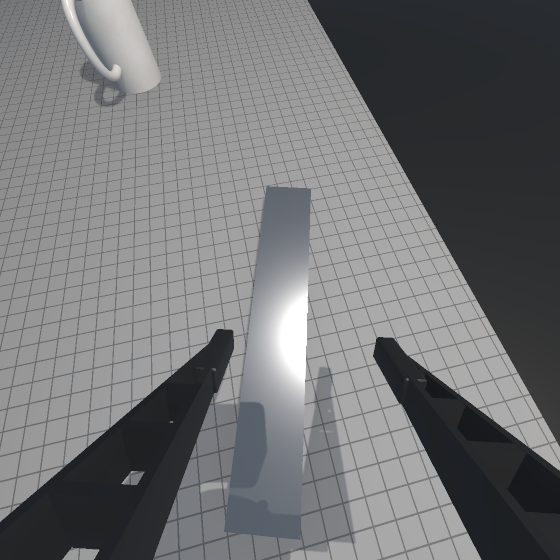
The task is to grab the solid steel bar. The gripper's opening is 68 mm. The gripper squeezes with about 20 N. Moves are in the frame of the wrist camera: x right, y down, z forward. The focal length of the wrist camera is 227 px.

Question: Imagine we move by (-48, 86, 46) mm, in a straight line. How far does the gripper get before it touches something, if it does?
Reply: About 84 mm
